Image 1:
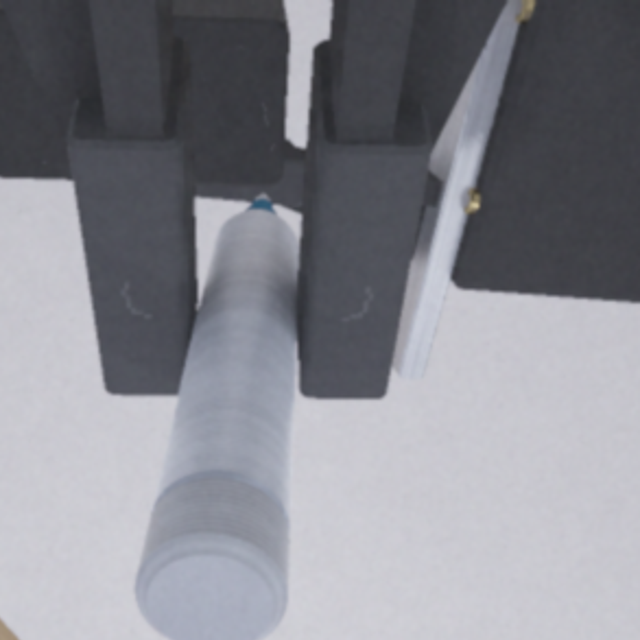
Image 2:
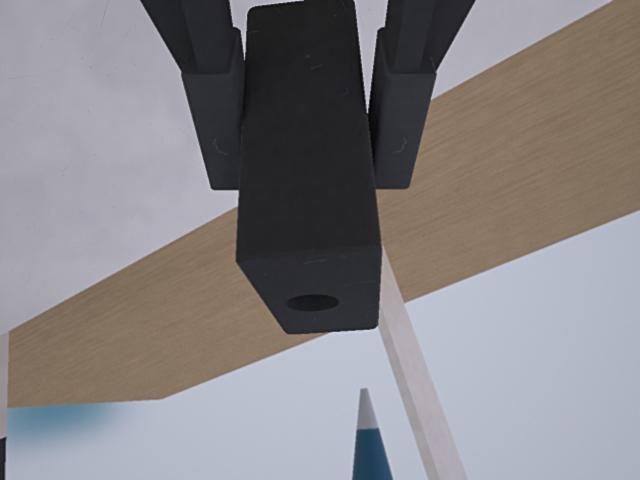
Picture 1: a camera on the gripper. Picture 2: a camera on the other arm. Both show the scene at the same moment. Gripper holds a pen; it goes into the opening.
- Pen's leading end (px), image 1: (263, 197)
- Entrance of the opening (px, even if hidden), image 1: (122, 88)
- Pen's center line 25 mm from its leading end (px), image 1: (254, 263)
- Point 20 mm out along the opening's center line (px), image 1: (105, 120)
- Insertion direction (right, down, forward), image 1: [0.00, -0.58, 0.82]
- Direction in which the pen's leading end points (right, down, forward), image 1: [0.05, -0.59, 0.81]
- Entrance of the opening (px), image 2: (312, 303)
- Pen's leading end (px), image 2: (364, 388)
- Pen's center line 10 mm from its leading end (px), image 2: (371, 465)
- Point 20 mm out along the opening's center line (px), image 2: (315, 404)
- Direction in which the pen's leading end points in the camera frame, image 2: [-0.06, -0.92, 0.40]
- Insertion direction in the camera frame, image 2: [-0.04, -0.90, 0.44]
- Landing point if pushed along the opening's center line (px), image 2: (353, 258)
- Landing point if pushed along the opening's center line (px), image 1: (262, 157)
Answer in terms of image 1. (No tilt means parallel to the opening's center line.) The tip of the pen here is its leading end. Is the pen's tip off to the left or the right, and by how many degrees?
The right, 2.8°
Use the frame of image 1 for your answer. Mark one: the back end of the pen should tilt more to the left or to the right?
right
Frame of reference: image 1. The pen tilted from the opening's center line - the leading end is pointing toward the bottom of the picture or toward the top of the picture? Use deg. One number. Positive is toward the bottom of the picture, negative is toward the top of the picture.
-0.6
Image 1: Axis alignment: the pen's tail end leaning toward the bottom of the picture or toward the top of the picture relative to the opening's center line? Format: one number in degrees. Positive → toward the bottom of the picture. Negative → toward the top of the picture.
+0.6
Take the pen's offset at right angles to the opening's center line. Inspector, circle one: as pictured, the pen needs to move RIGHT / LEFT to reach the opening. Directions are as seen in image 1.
Left
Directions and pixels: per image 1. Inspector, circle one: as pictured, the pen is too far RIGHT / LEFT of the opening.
Right
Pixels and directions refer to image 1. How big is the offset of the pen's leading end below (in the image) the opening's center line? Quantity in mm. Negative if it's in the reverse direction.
+10.1
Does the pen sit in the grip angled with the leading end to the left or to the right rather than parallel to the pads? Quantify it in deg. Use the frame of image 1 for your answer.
2.8° right
